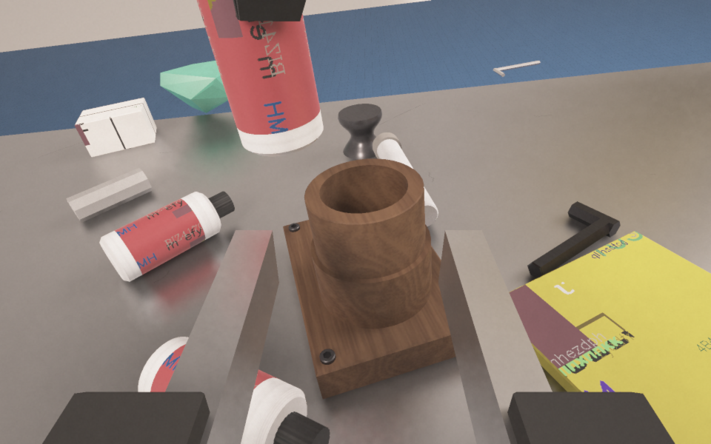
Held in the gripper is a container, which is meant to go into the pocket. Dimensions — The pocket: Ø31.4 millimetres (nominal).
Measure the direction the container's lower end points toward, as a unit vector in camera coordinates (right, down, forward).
[0.12, 0.80, 0.59]
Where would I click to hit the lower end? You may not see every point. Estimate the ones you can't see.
(284, 139)
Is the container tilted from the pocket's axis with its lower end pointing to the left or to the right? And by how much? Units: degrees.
right, 1°
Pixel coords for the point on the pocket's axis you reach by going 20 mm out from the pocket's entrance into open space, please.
(356, 135)
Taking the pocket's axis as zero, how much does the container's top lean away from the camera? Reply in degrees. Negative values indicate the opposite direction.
-1
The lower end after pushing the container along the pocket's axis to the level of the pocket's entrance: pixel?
(297, 195)
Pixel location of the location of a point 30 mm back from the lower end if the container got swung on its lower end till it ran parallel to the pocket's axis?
(261, 42)
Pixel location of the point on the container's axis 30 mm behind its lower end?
(260, 43)
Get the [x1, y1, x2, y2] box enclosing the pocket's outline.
[319, 165, 408, 213]
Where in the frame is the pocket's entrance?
(363, 187)
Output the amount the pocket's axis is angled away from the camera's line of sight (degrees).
58°
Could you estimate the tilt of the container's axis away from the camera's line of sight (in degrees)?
65°
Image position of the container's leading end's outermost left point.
(249, 145)
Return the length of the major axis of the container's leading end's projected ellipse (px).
69 px
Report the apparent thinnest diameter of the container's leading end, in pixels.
29 px
